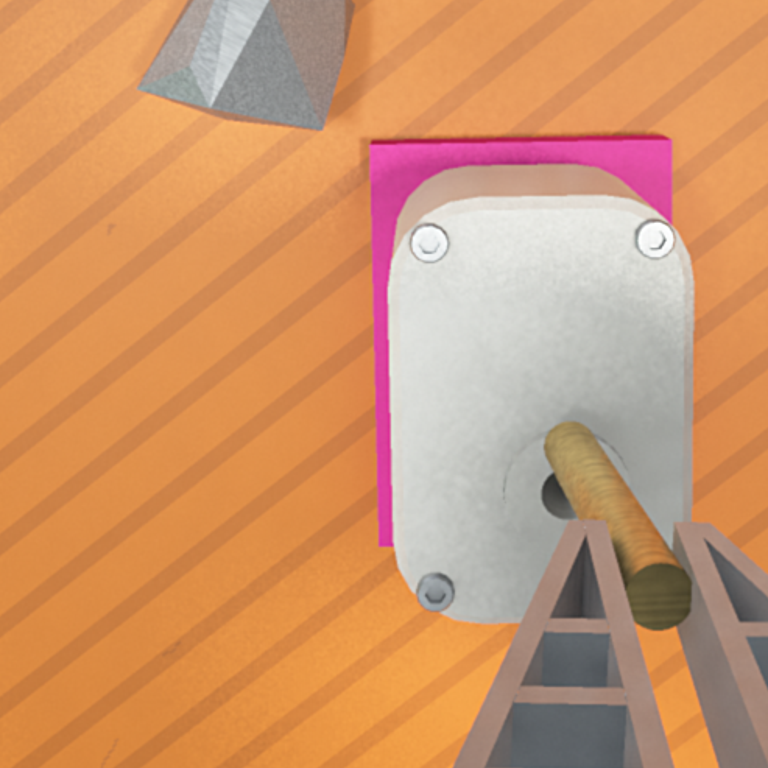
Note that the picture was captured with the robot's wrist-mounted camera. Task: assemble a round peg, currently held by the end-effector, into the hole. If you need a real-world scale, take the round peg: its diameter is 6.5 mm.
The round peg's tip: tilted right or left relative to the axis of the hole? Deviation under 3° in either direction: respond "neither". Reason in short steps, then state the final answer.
Tip at (569, 446)
30 mm back along its center line: (620, 530)
If it were straight, that would be at (598, 534)
The difference has a component of 21.6 px right
At about 9.65 px/mm, that's 21.6 / 9.65 = 2.2 mm
Its back end leans asin(2.2 / 30) = 4° that way, so its tip points left
Answer: Left
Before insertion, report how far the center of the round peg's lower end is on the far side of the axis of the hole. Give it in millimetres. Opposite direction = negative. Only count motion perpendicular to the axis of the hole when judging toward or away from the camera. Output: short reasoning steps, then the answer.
Tip at (569, 446), hole at (567, 493)
Gap along the axis ≈ 7.2 mm
Pushed straight in, it lands at (564, 429)
Its miss has a component of 62.7 px closer to the camera
Scale that way ≈ 7.41 px/mm
Offset = 62.7 / 7.41 = 8.5 mm
Answer: -8.5
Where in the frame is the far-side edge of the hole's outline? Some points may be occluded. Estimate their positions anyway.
(575, 518)
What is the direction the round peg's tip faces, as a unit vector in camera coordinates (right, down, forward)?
[-0.08, -0.12, 0.99]
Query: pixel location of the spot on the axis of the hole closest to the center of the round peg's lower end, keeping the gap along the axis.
(573, 513)
